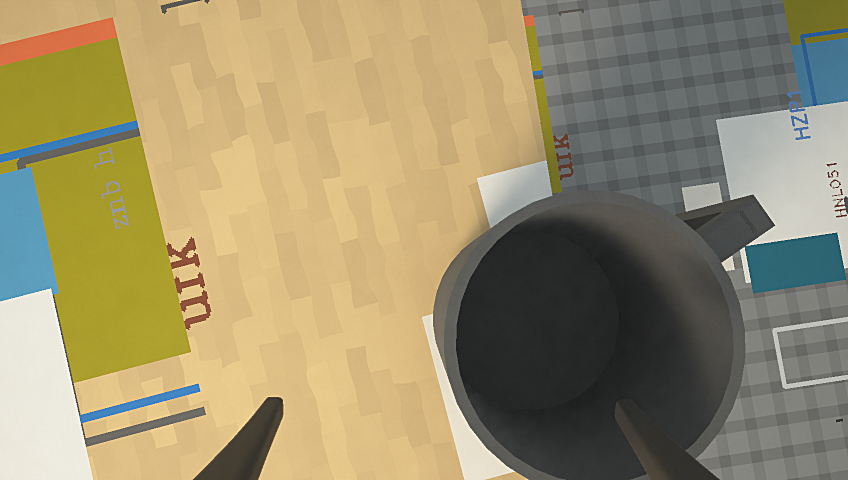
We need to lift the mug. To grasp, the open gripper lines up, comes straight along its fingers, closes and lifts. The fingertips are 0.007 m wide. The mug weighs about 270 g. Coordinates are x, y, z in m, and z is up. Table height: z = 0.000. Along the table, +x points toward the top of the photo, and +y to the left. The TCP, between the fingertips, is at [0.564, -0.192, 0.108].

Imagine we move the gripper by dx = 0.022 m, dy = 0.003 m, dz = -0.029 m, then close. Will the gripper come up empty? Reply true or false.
false

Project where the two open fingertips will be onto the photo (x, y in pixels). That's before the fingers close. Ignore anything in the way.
[295, 318] and [575, 320]

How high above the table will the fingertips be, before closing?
0.079 m

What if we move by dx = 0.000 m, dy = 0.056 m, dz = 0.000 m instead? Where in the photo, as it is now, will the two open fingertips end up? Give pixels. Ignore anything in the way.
[73, 407] and [409, 409]

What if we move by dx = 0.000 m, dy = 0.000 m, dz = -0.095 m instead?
[332, 360] and [540, 361]
